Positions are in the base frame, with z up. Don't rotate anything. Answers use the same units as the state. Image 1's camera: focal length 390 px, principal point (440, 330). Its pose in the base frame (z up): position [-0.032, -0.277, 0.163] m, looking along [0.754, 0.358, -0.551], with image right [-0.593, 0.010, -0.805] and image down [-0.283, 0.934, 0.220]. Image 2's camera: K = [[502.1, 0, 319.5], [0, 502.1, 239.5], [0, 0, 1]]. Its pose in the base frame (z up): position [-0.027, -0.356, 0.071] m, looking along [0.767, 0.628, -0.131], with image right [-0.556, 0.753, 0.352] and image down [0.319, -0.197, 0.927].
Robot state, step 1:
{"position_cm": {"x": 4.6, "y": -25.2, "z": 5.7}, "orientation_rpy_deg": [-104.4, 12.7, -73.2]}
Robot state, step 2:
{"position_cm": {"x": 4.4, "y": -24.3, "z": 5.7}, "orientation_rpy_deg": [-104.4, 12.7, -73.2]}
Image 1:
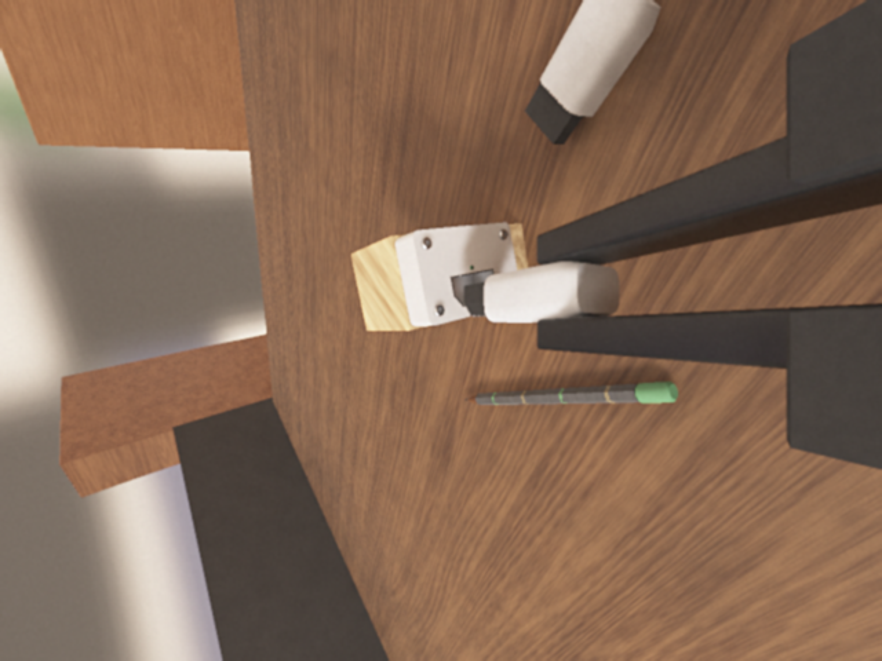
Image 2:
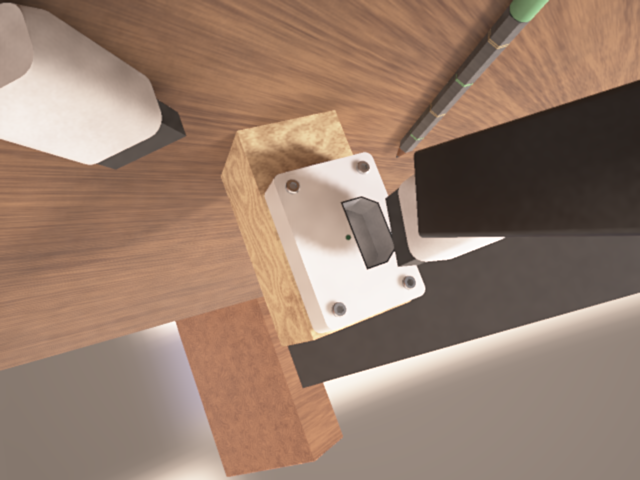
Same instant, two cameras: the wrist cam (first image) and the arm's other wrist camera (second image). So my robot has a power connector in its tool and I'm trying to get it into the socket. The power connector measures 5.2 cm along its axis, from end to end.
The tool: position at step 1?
{"x": 4.6, "y": -25.2, "z": 5.7}
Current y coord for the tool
-24.3
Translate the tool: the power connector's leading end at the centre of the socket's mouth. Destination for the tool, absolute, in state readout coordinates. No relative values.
{"x": 5.7, "y": -24.5, "z": 5.1}
